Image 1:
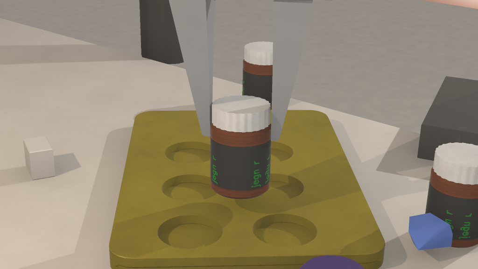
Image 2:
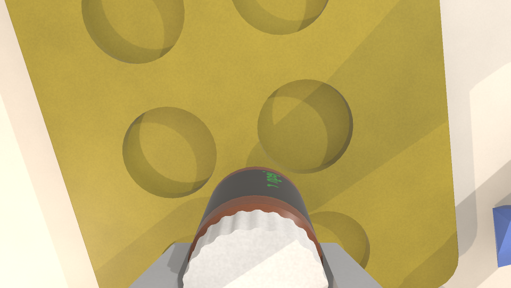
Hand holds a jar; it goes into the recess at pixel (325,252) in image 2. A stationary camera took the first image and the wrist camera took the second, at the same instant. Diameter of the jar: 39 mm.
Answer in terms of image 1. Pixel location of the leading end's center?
[240, 187]
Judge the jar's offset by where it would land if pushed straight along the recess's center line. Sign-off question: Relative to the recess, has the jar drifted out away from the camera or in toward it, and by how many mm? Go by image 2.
In toward the camera, 32.4 mm
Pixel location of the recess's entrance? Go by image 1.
[284, 229]
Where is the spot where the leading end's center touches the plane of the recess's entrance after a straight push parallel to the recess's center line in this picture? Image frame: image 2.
[256, 199]
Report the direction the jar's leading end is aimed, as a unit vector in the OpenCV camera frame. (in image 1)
[-0.01, 0.94, 0.35]
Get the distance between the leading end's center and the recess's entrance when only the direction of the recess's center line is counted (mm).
13.7 mm
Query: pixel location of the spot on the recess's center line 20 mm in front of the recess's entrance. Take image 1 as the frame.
[286, 201]
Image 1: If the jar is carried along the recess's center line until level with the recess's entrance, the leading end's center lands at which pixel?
[239, 205]
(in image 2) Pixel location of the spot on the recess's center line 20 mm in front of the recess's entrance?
[335, 278]
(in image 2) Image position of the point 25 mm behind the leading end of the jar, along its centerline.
[255, 239]
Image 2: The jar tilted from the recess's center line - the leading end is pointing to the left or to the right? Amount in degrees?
0.0°
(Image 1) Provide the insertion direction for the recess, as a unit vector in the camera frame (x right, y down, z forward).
[-0.02, 0.92, 0.39]
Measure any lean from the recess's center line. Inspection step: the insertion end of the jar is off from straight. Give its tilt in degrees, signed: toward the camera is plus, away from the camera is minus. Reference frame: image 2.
-2.3°
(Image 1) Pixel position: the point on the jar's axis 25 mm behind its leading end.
[240, 152]
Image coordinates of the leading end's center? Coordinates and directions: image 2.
[256, 211]
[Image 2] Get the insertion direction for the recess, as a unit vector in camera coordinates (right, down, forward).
[0.00, -0.22, 0.97]
